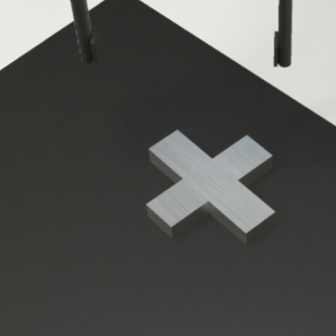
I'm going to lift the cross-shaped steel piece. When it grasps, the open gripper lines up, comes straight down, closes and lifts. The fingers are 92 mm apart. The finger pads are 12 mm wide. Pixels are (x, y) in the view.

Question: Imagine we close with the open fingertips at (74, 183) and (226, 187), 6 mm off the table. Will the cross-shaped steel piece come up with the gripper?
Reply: No.
